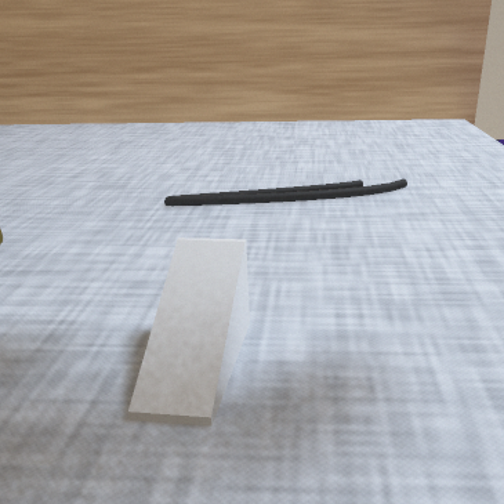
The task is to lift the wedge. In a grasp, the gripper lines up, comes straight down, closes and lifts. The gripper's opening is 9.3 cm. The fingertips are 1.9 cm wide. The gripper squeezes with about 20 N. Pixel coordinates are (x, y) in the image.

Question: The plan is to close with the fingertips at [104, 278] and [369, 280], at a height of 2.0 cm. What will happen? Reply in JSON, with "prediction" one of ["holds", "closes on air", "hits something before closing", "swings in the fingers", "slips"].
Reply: {"prediction": "holds"}
